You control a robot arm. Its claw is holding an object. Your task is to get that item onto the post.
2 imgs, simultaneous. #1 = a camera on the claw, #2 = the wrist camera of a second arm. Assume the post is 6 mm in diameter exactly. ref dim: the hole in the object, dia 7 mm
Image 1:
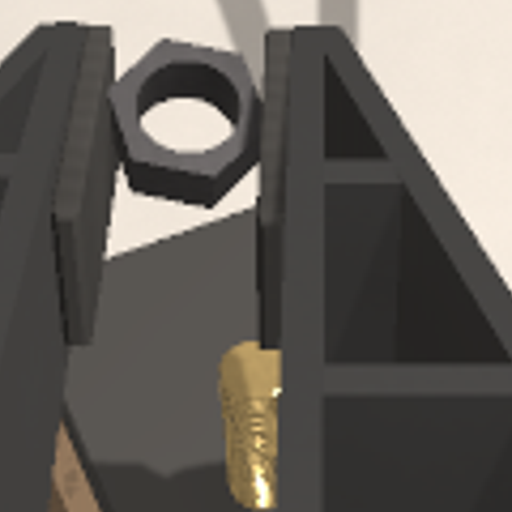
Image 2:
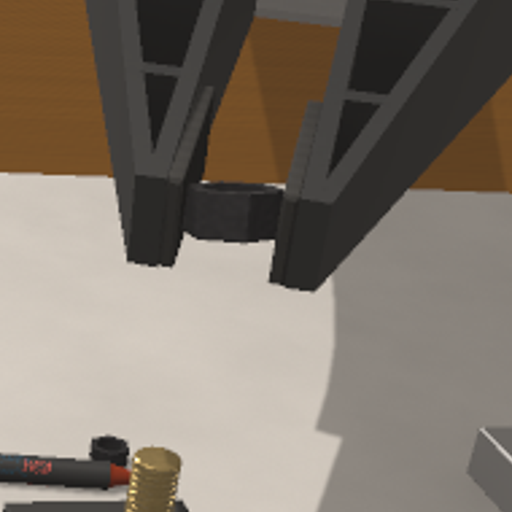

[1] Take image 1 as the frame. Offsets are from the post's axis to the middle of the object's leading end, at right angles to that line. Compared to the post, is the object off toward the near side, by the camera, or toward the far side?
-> Toward the far side, 1.3 mm.
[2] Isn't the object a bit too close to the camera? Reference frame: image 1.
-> No
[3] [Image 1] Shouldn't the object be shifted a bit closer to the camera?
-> Yes
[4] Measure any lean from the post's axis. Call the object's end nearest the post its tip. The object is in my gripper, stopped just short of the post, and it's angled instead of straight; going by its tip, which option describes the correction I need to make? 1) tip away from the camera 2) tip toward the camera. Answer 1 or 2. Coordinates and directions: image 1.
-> 2
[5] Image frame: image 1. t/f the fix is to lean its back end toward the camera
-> false
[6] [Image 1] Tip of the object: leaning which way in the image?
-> Left
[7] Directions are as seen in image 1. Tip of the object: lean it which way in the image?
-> Right
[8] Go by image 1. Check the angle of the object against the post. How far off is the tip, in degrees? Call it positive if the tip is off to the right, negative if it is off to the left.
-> -5.3°
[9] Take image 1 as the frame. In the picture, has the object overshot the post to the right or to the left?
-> It has overshot to the left.
